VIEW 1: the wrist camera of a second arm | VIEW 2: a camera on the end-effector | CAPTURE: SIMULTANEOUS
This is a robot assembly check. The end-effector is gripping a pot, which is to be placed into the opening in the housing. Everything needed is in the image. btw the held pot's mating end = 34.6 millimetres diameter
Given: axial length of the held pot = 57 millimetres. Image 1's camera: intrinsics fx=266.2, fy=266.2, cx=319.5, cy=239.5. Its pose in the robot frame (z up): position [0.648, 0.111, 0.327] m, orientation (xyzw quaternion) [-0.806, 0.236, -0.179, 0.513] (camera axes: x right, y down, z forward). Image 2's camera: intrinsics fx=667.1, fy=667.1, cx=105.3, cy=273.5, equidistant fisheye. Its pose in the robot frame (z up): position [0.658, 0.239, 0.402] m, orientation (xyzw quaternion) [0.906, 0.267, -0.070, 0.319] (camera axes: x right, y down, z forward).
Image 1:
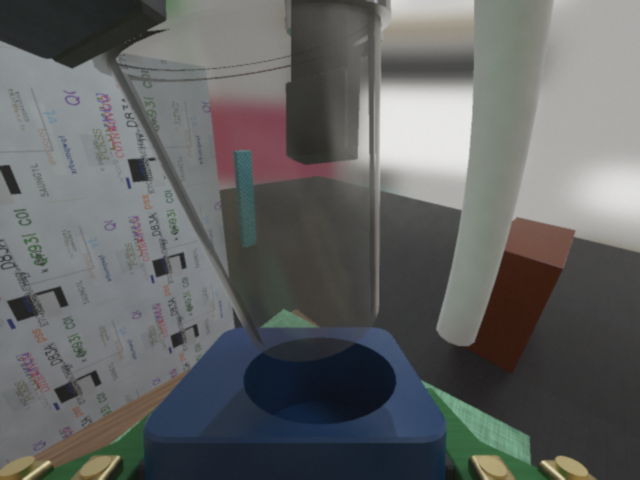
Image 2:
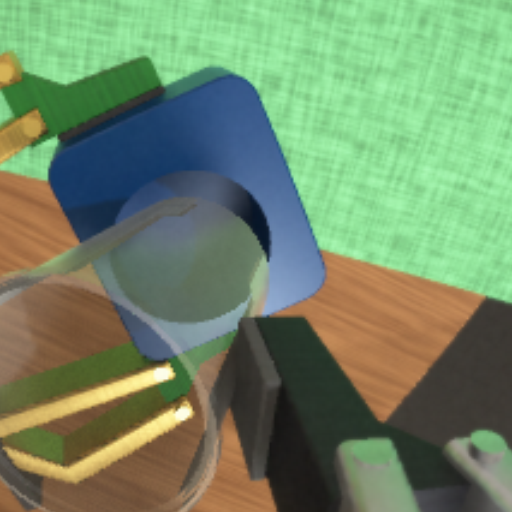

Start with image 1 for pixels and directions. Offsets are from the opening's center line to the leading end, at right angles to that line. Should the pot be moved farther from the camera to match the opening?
Yes

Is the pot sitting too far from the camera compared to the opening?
No

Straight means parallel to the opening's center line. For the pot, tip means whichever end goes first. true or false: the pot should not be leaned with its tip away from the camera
true

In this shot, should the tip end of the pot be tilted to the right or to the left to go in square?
It should be tilted to the left.

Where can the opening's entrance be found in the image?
(319, 369)

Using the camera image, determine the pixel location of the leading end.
(311, 304)

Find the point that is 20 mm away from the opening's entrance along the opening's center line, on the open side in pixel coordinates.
(319, 296)

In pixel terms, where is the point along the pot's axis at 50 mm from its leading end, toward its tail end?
(261, 88)

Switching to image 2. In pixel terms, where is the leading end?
(191, 273)

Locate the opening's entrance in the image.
(191, 250)

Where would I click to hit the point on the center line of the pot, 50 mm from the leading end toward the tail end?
(90, 391)

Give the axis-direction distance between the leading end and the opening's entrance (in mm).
18.1 mm

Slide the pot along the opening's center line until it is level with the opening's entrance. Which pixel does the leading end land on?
(182, 244)

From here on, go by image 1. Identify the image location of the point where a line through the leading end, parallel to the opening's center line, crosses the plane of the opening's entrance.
(311, 371)

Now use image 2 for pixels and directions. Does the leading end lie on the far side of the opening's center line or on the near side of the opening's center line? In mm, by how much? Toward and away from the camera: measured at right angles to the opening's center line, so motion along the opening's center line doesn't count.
Near side, 2.0 mm
